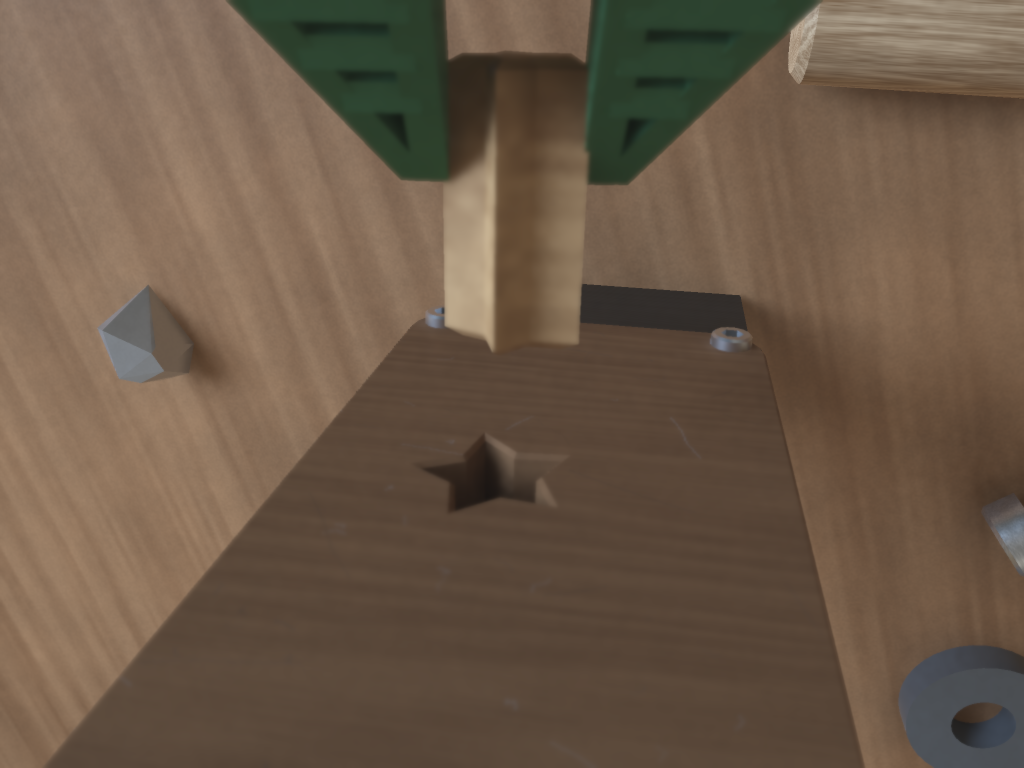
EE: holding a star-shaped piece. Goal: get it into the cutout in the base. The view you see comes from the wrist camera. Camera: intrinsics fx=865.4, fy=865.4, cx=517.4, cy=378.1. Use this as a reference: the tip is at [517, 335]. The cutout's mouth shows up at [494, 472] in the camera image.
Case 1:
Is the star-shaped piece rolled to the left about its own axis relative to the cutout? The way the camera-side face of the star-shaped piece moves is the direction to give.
No

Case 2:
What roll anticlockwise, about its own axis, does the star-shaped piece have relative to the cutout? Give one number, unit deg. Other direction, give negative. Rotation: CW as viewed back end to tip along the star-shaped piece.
+10

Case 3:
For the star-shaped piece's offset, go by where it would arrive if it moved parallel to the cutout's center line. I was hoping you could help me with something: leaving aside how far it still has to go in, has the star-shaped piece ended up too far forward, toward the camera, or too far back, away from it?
forward

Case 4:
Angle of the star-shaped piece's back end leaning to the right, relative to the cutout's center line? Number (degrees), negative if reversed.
0

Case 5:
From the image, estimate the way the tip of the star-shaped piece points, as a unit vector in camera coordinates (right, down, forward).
[-0.02, 0.91, 0.41]

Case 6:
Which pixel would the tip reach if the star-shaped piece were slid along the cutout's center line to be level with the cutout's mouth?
[513, 478]

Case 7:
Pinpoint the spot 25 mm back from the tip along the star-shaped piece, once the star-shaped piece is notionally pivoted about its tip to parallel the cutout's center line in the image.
[522, 99]
